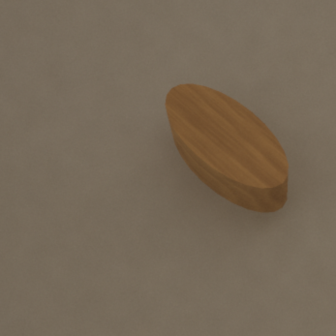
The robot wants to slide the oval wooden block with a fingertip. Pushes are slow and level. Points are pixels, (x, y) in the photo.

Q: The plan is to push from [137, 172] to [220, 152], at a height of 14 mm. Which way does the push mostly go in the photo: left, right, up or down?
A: right

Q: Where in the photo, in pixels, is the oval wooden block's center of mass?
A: [226, 147]

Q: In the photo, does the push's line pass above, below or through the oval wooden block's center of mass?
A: Through it

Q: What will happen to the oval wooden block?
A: It slides along with almost no turn.
